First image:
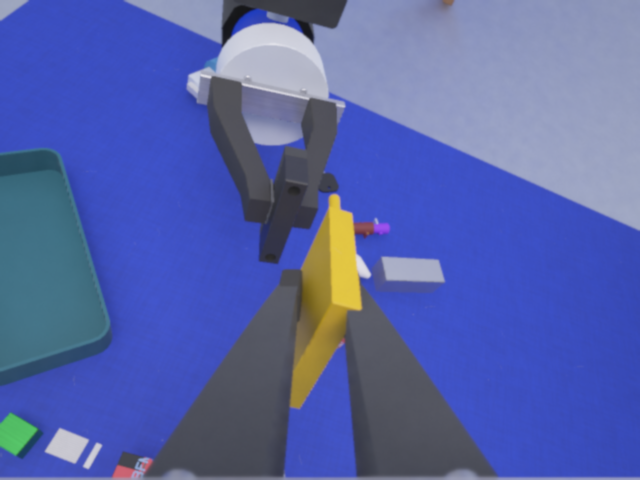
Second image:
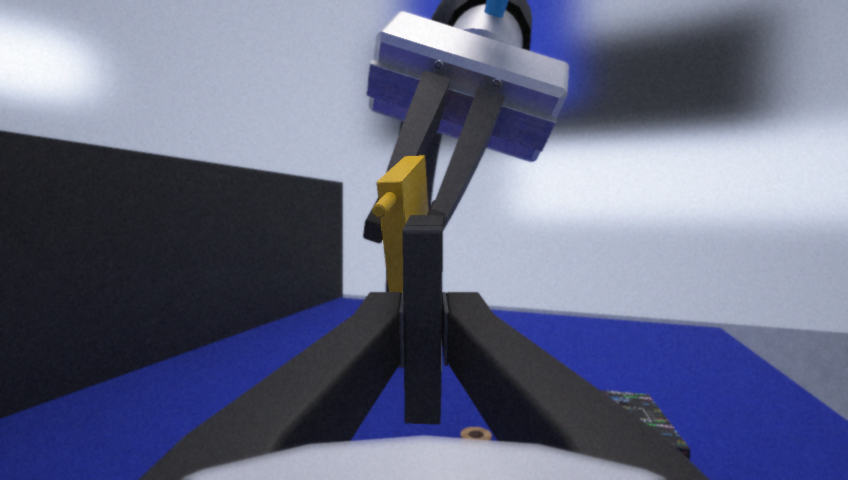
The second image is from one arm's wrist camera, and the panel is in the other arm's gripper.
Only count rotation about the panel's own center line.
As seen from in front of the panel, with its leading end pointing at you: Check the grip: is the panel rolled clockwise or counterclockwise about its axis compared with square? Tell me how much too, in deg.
20° counterclockwise
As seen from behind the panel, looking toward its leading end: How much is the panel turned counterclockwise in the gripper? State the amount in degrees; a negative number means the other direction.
-20
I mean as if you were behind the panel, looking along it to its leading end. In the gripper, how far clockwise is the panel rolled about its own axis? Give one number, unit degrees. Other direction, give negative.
20
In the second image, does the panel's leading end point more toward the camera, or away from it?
Toward
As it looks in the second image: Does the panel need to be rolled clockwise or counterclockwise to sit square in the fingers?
Clockwise
